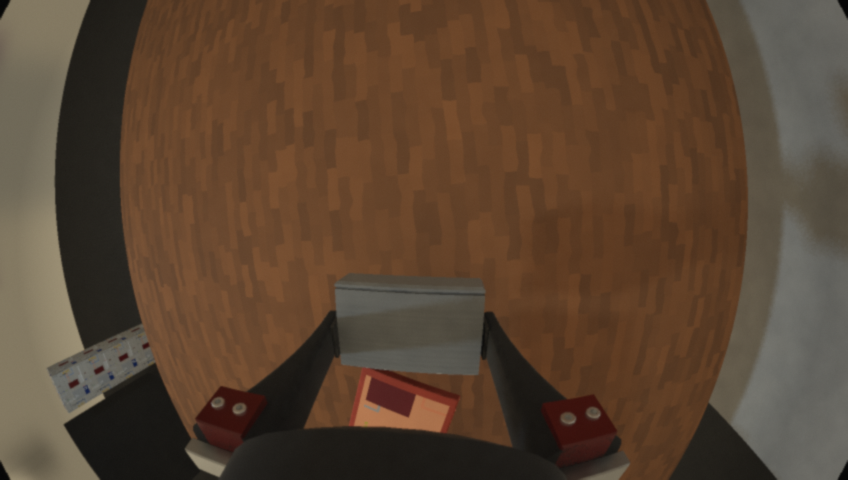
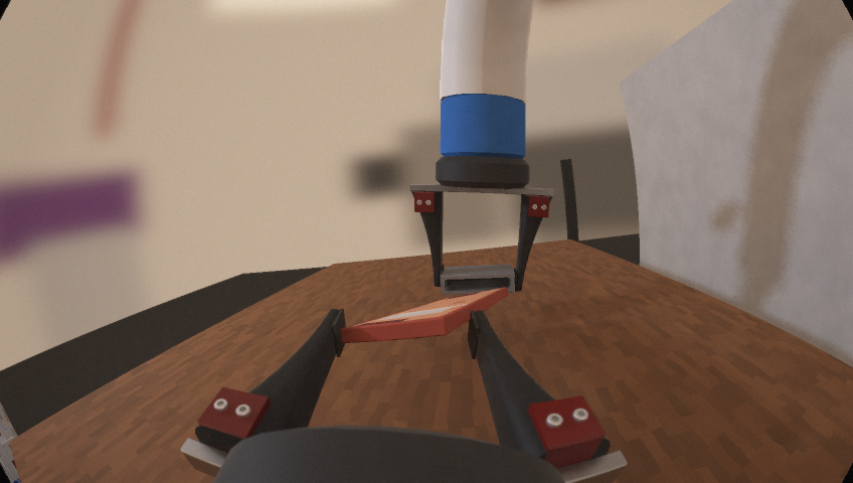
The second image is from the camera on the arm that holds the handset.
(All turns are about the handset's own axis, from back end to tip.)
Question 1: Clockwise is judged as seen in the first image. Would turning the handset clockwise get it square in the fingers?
No
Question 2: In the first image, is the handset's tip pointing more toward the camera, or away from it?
Toward
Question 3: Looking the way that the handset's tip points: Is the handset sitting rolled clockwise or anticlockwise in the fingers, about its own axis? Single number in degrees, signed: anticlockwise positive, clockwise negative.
12
